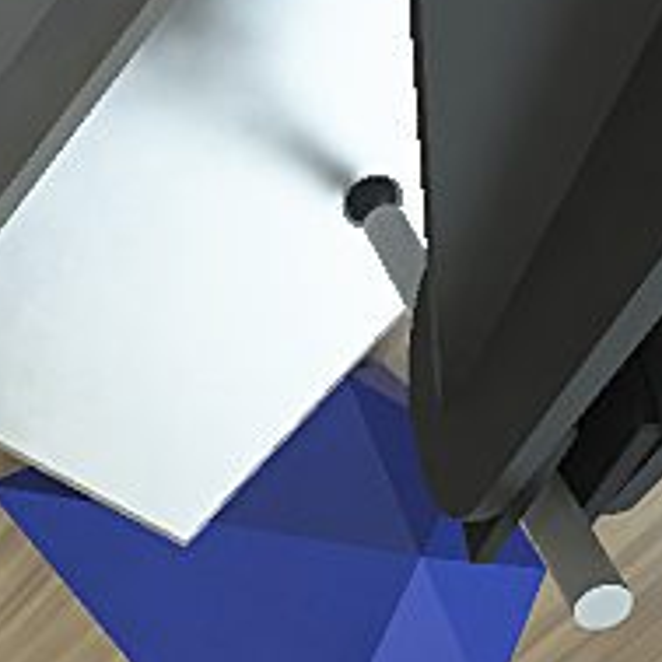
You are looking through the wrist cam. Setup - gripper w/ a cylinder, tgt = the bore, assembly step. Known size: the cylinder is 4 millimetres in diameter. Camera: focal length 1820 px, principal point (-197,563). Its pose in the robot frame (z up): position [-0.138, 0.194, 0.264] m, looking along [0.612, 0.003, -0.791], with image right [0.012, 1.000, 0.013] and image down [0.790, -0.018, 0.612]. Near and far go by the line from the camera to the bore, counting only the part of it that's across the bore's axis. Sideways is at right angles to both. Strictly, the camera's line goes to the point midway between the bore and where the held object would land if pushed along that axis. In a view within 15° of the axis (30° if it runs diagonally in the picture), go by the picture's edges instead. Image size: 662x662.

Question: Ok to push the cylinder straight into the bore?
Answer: Yes. It's lined up and straight, so slide it straight in.
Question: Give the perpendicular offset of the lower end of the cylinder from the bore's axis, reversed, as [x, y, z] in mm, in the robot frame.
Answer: [-0.2, -0.1, 0.0]
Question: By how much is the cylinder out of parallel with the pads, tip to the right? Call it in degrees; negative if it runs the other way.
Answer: 0
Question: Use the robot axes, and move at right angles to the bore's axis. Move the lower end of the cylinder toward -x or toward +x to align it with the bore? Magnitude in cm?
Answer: -x, 0.02 cm
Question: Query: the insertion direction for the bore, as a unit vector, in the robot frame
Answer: [0.00, 0.00, -1.00]
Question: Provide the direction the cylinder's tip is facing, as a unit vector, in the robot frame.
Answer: [0.00, 0.00, -1.00]
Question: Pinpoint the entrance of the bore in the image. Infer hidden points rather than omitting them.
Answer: (372,202)
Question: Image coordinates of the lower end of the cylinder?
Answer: (384,223)
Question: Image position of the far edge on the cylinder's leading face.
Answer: (393,239)
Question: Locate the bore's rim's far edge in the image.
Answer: (383,220)
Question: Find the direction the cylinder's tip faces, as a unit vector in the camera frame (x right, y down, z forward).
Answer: [-0.01, -0.61, 0.79]
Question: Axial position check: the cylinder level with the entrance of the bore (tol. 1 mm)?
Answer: no
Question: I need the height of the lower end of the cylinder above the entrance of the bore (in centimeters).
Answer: 0.41 cm
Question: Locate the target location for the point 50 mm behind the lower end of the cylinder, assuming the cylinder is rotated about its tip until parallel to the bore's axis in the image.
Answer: (565,540)
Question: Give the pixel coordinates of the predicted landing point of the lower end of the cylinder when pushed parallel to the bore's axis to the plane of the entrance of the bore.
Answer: (373,204)
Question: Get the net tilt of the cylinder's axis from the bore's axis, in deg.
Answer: 0°
